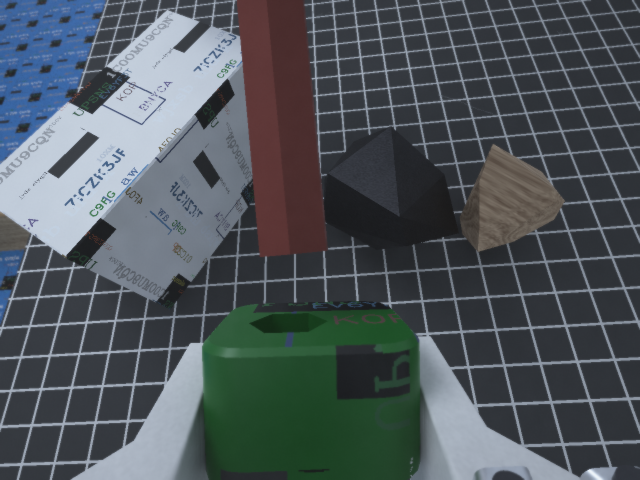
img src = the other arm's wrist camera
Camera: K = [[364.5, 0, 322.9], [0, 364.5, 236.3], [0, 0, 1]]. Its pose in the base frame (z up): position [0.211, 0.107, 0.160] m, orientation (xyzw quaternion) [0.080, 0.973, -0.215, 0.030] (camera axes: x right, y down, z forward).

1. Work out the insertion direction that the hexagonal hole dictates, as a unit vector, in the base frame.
[0.15, 0.88, -0.45]
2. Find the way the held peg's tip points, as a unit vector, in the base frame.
[0.07, 0.92, -0.39]
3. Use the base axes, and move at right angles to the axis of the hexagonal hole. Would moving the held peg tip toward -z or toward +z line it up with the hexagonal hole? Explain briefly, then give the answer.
Move to the right ≈ -1.6 mm, along [-0.98, 0.09, -0.16]
Move further from the camera ≈ -1.4 mm, along [0.10, -0.47, -0.88]
z: -1.6 × -0.16 + -1.4 × -0.88 = 1.5 mm
Answer: +z
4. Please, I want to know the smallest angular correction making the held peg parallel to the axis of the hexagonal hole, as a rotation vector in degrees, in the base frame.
[-4, -2, -4]
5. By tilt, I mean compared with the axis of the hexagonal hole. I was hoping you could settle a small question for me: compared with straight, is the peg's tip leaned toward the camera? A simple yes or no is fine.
Yes
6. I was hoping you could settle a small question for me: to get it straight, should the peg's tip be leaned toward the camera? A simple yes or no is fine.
No
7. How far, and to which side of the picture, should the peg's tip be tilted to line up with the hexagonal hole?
4° to the left
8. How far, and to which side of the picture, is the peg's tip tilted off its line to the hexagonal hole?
4° to the right
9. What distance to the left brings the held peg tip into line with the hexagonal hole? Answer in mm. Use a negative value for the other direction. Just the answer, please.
1.6
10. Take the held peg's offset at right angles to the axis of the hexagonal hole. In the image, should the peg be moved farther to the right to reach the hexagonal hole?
No
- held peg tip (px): [295, 253]
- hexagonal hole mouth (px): [288, 322]
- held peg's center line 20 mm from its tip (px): [285, 148]
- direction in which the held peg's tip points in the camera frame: [0.09, 1.00, -0.03]
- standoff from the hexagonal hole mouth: 12.6 mm
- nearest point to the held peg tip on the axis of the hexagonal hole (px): [287, 254]
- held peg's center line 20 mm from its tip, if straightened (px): [293, 145]
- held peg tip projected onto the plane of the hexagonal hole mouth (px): [296, 319]
